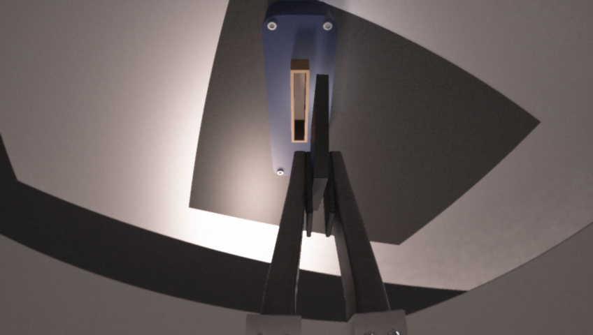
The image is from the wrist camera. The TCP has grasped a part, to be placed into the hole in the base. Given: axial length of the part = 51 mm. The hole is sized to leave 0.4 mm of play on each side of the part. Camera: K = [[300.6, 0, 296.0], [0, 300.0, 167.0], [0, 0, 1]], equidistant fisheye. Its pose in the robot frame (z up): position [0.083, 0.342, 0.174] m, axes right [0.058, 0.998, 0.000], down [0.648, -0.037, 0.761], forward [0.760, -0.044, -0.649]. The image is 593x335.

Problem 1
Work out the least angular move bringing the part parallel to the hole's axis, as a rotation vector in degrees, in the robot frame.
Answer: [-4, -17, 0]
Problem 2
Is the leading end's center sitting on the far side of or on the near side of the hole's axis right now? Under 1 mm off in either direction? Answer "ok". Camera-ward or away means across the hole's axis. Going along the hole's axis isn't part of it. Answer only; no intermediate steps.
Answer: near side
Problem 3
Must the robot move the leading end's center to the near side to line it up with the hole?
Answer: no
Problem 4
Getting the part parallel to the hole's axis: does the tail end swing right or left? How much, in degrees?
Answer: 4° right
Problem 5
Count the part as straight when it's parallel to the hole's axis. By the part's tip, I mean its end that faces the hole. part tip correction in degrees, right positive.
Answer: -4
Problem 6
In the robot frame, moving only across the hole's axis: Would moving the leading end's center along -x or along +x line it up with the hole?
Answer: +x
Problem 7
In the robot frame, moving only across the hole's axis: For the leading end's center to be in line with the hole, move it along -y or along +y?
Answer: -y
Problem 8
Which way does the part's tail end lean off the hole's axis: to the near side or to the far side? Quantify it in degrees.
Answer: 17° to the far side
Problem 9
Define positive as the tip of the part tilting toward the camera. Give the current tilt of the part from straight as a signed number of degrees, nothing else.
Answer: 17
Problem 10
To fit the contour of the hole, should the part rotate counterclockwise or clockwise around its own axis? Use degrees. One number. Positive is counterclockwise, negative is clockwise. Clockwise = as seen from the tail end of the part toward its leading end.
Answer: +1
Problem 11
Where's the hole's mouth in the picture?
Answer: (299, 109)
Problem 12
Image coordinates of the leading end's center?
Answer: (318, 104)
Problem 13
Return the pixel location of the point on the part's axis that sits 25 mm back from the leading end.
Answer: (317, 145)
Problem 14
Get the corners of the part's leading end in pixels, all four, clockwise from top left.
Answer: (316, 73), (328, 74), (320, 127), (311, 127)
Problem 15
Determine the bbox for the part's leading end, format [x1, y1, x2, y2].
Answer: [311, 73, 328, 127]
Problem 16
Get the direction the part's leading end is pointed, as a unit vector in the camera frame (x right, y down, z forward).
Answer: [0.05, -0.92, 0.39]
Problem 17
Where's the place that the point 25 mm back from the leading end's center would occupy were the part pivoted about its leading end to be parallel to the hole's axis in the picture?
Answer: (321, 136)
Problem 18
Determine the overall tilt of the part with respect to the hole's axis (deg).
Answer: 18
